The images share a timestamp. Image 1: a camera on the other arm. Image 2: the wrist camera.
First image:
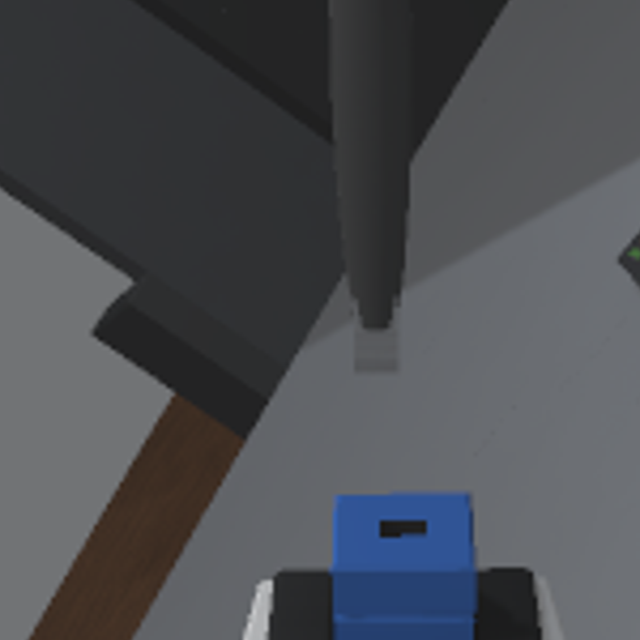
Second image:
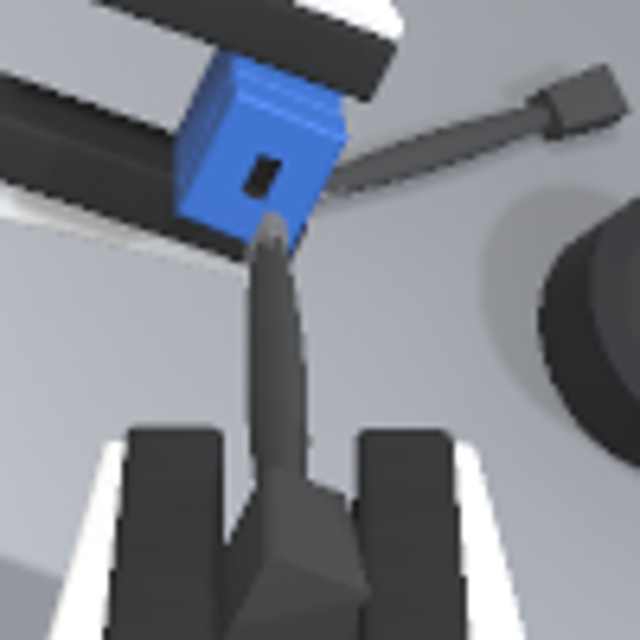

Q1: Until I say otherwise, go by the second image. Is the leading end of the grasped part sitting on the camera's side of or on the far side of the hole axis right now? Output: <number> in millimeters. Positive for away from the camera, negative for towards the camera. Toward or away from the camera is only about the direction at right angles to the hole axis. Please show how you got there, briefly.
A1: The second image: tip at (266, 232), hole at (261, 177)
The first image: tip at (376, 367), hole at (403, 528)
Let g be the gap along the axis, d the offset away from the second image's camera, and s the offset to the right in the second image
s ≈ 0.1 mm
In the second image it looks 4.5 mm out along the axis: 0.36 g + 0.93 d = 4.5
In the first image it looks 13.5 mm out along the axis: 0.77 g + 0.3 d + 0.56 s = 13.5
Solving: g = 18.3 mm, d = -2.3 mm
Final answer: -2.3
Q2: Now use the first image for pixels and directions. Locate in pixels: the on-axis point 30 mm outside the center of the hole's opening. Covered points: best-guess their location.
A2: (400, 242)
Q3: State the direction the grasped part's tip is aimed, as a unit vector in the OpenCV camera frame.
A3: [0.02, 0.74, 0.68]
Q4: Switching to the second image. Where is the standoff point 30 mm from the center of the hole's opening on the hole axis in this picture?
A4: (270, 315)
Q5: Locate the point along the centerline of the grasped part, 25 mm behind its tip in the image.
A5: (274, 362)
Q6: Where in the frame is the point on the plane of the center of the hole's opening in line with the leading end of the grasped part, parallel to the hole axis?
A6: (260, 153)
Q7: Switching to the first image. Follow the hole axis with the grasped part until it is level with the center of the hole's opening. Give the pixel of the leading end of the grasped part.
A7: (380, 535)
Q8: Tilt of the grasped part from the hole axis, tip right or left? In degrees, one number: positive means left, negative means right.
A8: 0
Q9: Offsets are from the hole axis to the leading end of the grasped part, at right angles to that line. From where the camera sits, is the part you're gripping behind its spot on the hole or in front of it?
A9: In front
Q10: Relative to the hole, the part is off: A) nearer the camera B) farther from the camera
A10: A
